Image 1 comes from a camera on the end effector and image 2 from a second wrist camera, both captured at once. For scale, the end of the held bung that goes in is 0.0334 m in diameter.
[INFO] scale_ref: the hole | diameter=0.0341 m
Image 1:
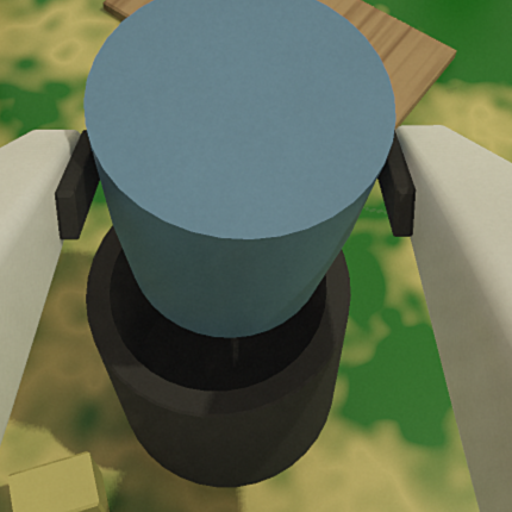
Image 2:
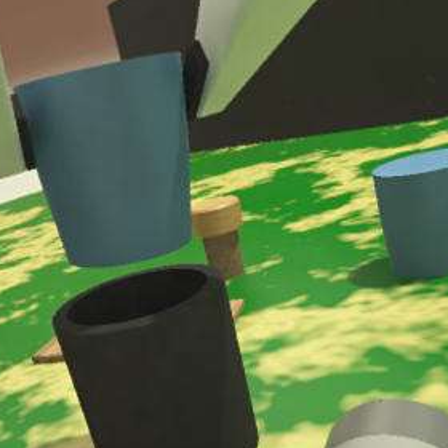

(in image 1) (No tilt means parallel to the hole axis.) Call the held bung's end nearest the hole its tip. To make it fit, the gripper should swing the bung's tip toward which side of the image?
Right
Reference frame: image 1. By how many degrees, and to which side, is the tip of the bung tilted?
4° to the left
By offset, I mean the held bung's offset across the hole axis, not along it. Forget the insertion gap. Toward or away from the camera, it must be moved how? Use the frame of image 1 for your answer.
Toward the camera
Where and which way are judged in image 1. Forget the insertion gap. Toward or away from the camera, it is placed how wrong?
Too far away from the camera
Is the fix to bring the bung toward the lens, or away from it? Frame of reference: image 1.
Toward the lens, 2 mm.
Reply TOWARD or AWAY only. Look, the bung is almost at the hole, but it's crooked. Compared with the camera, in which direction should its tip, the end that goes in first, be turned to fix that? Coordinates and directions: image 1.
TOWARD
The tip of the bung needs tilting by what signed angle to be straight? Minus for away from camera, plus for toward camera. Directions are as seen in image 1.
+2°
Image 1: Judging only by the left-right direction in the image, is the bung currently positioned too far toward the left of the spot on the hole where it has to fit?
No
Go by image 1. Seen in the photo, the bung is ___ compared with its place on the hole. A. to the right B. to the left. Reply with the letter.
A
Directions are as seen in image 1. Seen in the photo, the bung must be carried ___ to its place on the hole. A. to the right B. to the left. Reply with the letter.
B
